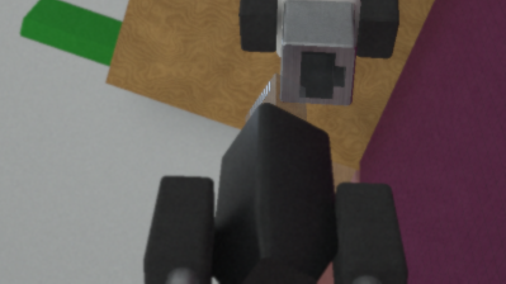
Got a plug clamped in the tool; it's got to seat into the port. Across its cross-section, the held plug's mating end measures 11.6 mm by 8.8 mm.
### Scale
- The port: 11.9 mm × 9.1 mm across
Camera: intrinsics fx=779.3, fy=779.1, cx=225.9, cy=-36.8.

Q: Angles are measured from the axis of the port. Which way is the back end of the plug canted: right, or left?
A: It's canted right.
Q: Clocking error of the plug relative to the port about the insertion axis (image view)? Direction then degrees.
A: CW 29 deg
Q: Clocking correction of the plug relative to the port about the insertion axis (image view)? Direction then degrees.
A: CCW 29 deg
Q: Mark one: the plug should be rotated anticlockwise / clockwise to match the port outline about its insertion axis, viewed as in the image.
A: anticlockwise
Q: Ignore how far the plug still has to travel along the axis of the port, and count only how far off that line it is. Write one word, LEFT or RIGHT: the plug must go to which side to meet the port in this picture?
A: RIGHT
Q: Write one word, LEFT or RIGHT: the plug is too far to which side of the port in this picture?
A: LEFT
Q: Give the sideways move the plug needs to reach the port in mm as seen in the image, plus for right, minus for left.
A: +8.2 mm
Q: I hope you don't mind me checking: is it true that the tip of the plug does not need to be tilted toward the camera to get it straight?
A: No
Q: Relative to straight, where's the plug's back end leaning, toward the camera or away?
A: It's leaning toward the camera.
